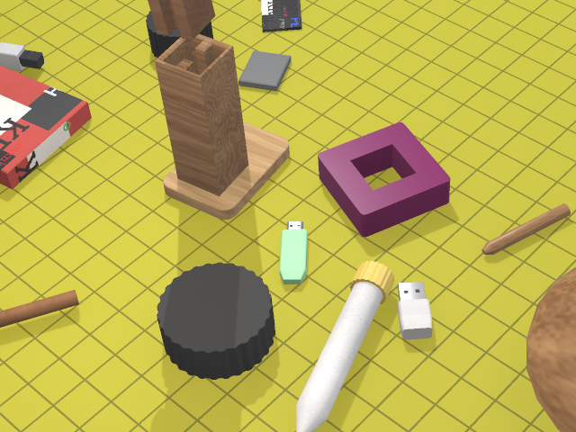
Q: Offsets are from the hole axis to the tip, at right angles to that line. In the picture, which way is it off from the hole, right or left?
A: left

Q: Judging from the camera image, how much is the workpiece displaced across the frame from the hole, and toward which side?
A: 1.2 mm toward the left

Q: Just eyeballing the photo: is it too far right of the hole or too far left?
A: It's too far left.

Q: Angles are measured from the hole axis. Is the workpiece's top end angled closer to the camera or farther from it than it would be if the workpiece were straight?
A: It's angled farther from the camera.

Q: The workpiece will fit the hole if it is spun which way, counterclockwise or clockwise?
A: clockwise

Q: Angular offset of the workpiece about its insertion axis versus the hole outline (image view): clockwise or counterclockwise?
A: counterclockwise

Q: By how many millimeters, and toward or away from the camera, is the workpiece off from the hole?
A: 5.1 mm away from the camera.

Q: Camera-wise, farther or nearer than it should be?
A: Farther

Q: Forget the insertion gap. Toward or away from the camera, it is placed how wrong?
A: Too far away from the camera

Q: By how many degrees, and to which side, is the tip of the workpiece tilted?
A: 5° to the right

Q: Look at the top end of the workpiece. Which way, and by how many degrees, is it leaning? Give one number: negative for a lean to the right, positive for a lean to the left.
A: +5°

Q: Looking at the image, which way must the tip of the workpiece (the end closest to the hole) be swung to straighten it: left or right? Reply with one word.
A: left
